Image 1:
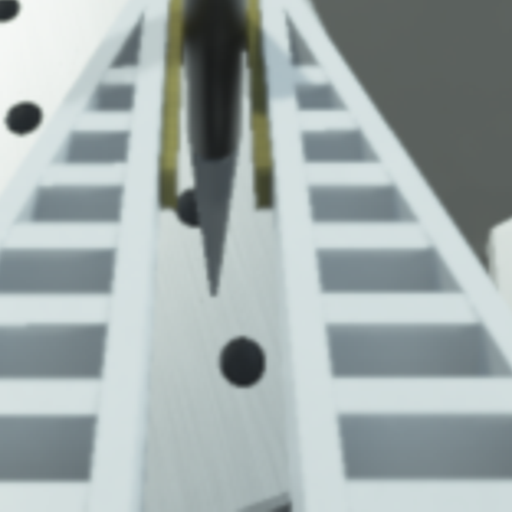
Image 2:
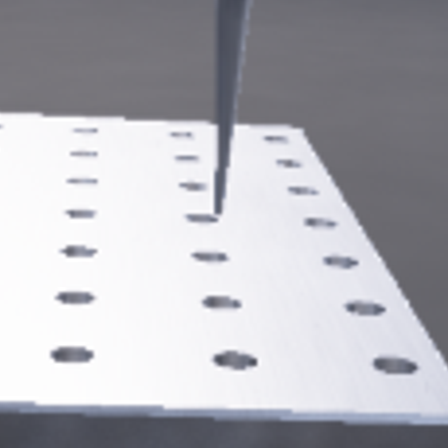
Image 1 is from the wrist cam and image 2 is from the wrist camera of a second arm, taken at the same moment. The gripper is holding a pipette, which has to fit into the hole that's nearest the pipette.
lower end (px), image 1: [213, 293]
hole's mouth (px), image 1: [242, 361]
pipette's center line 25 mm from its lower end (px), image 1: [214, 211]
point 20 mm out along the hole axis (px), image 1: [244, 304]
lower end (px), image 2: [218, 214]
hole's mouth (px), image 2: [234, 360]
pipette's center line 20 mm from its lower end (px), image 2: [228, 81]
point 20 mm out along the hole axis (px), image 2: [244, 238]
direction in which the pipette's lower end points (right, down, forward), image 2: [-0.05, 0.89, 0.45]
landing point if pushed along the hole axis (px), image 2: [208, 355]
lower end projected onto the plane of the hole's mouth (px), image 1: [214, 360]
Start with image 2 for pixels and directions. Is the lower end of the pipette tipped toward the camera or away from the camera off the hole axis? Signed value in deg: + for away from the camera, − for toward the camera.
2
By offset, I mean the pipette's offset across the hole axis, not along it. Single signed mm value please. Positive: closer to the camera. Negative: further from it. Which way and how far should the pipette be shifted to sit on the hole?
1
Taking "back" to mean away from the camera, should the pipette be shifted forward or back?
forward
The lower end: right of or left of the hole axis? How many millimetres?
4 mm left
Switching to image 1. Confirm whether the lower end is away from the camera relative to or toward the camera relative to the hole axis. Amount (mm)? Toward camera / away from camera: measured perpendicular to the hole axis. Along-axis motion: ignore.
0 mm
